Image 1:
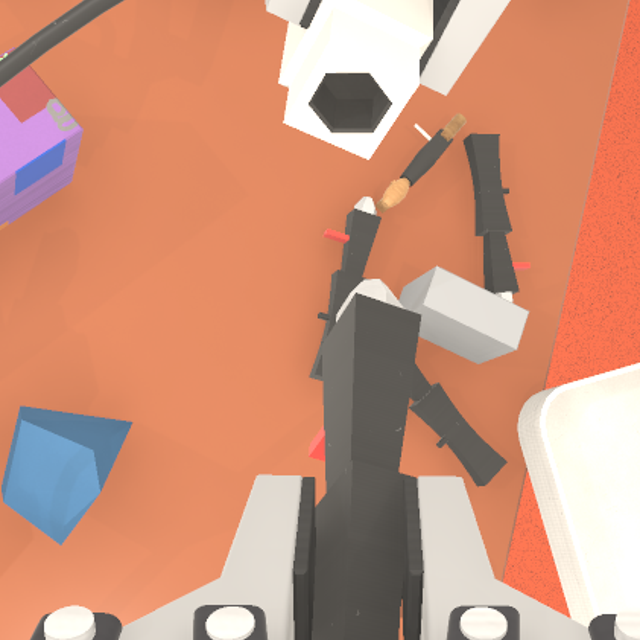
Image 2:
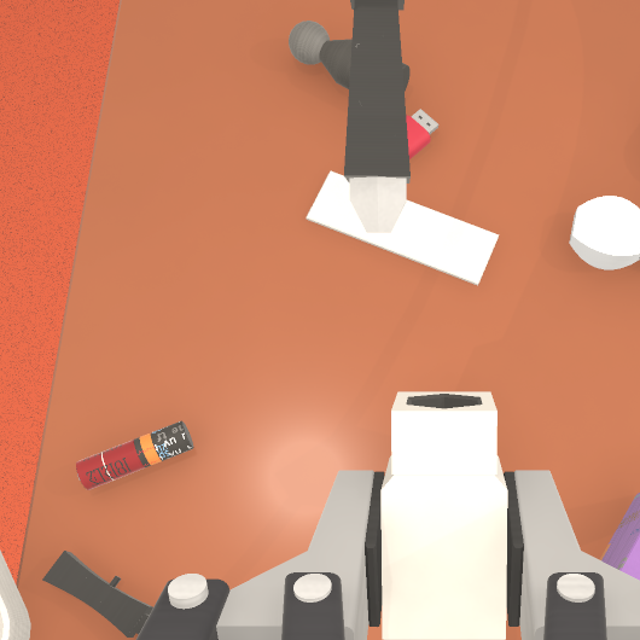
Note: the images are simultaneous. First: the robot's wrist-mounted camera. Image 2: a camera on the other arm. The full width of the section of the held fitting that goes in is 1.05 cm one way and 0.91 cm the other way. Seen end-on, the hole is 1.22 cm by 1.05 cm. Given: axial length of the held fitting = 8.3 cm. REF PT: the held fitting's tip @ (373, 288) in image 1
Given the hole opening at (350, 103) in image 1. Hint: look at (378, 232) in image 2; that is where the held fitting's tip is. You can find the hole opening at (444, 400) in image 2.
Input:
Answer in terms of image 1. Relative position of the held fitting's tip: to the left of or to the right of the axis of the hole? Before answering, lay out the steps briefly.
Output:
Tip at (373, 288), hole at (350, 103)
Gap along the axis ≈ 26.1 mm
Pushed straight in, it lands at (379, 175)
Its miss has a component of 34.4 px right
Scale that way ≈ 6.16 px/mm
Offset = 34.4 / 6.16 = 5.6 mm
=> Right
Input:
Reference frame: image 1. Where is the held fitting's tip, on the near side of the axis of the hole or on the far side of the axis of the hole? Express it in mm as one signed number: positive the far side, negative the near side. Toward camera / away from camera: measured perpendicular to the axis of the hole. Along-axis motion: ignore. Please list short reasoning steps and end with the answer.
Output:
Image 1: tip at (373, 288), hole at (350, 103)
Image 2: tip at (378, 232), hole at (444, 400)
Let g be the gap along the axis, d the offset away from image 1's camera, and s the offset to the right in image 1
s ≈ 5.6 mm
In image 1 it looks 26.7 mm out along the axis: 0.6 g + 0.8 d - 0.02 s = 26.7
In image 2 it looks 27.5 mm out along the axis: 0.98 g + 0.16 d - 0.07 s = 27.5
Solving: g = 26.2 mm, d = 13.9 mm
=> +13.9
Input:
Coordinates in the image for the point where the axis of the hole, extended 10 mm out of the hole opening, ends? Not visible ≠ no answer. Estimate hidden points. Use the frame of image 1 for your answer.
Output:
(346, 144)
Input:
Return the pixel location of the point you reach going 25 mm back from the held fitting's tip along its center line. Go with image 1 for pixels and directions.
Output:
(365, 422)
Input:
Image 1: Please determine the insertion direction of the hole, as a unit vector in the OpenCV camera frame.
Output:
[0.02, -0.76, 0.66]
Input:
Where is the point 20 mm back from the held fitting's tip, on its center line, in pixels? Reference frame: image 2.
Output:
(377, 105)
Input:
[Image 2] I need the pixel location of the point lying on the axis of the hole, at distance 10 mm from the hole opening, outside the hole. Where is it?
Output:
(444, 336)
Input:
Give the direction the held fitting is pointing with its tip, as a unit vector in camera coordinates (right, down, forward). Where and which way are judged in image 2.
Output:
[0.00, 0.99, 0.14]
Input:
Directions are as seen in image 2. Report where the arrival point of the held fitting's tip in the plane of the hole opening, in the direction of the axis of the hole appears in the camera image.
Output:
(380, 389)
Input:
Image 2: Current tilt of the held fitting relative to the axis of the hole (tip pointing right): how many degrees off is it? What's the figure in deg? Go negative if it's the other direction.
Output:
0
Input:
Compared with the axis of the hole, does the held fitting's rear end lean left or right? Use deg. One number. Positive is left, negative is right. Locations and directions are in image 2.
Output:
0
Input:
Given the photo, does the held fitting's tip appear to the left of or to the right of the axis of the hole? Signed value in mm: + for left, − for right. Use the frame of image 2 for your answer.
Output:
+10.3
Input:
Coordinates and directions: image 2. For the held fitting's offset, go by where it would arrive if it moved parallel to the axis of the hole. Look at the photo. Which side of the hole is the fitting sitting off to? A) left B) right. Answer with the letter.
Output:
A
